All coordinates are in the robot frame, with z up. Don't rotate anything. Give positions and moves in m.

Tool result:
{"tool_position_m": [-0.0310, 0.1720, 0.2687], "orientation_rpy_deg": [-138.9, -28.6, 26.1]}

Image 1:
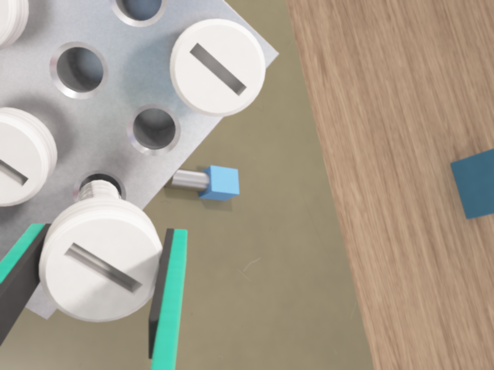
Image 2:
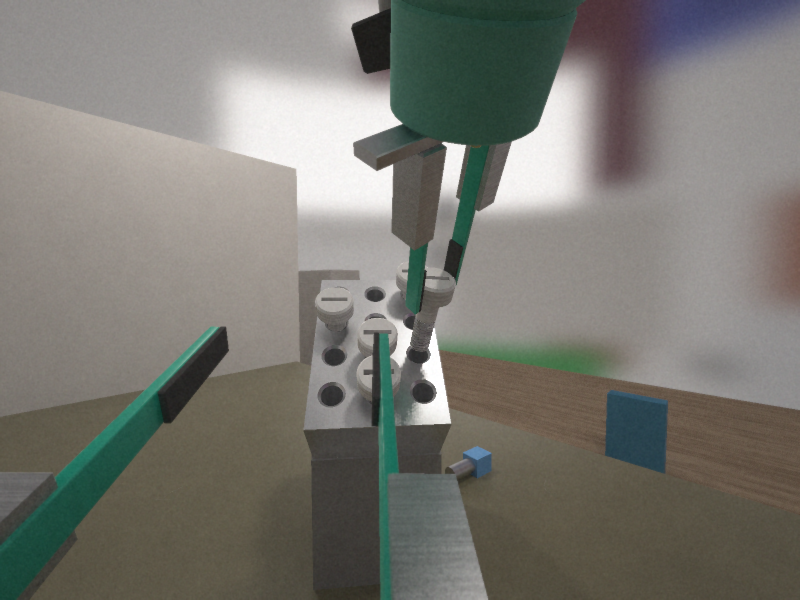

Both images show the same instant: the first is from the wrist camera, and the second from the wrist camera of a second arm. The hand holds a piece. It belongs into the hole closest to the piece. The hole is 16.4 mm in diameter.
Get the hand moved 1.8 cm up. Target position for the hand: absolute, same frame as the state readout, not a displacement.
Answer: [-0.0310, 0.1720, 0.2867]
